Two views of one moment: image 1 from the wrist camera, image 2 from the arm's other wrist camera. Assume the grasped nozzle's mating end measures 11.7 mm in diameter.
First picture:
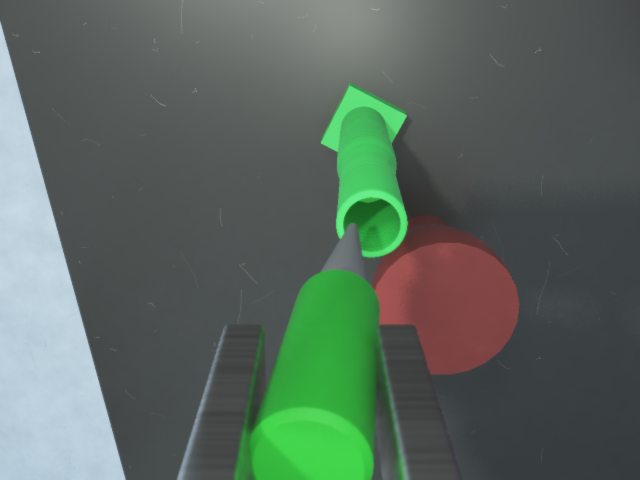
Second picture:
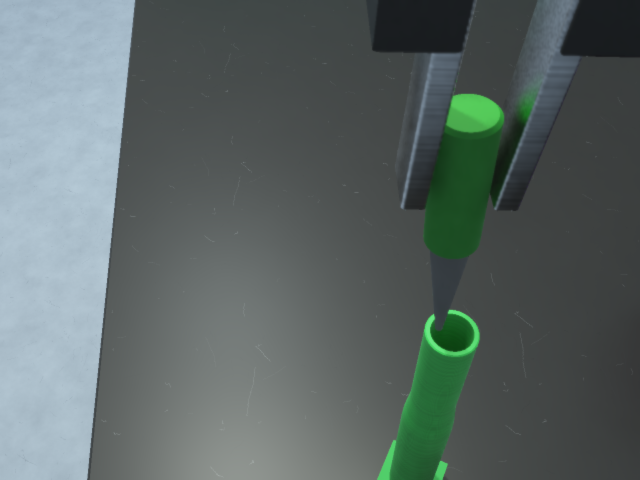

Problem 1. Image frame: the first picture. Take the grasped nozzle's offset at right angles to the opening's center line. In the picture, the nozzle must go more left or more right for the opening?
More right
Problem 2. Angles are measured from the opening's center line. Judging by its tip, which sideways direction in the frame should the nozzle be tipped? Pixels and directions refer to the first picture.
Left
